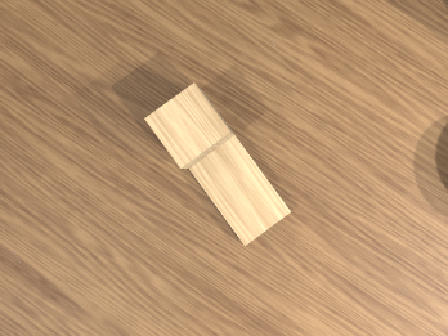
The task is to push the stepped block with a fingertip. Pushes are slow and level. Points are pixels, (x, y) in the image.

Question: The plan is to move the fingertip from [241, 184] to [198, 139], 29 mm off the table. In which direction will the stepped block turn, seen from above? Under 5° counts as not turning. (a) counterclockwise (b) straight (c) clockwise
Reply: b
